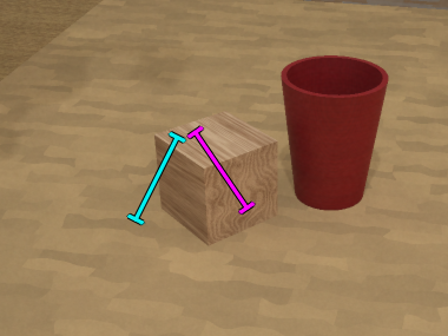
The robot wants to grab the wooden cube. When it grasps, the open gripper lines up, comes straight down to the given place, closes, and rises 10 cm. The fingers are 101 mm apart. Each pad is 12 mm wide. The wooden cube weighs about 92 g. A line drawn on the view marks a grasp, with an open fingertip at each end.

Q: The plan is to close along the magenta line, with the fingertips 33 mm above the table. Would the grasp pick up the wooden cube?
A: Yes
